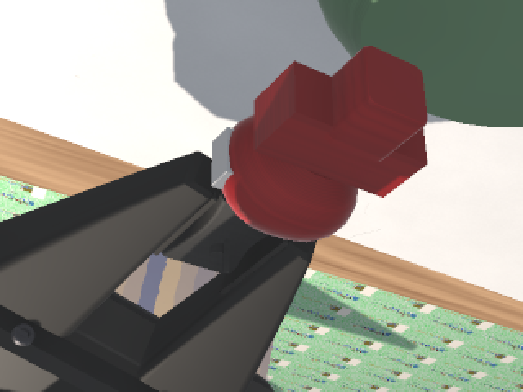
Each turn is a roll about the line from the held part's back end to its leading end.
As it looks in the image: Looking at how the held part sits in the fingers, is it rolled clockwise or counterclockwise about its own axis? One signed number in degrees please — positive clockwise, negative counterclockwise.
-17
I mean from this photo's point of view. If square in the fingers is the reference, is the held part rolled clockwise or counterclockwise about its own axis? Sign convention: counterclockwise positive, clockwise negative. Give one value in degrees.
17
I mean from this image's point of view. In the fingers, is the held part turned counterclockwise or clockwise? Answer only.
counterclockwise
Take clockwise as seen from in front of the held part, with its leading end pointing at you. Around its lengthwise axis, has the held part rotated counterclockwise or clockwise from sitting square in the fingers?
counterclockwise
